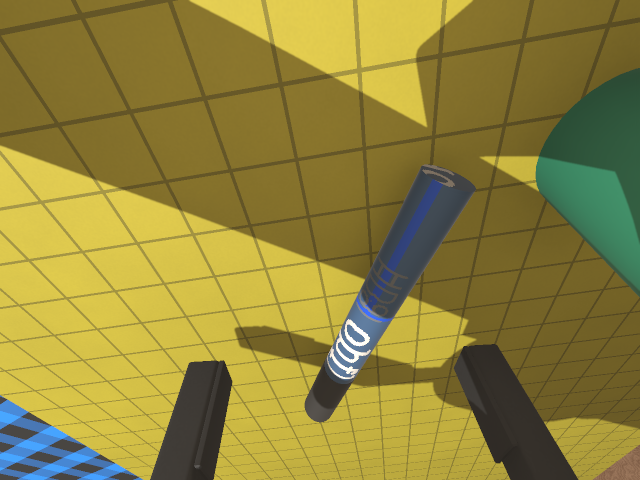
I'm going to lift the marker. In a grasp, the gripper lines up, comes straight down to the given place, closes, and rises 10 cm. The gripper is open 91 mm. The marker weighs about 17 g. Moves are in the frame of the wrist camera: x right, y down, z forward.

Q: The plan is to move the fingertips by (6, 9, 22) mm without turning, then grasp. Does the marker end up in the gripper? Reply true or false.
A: true

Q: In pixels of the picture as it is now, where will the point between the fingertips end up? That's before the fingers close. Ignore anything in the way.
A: (354, 362)

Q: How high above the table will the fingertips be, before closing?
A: 7 mm
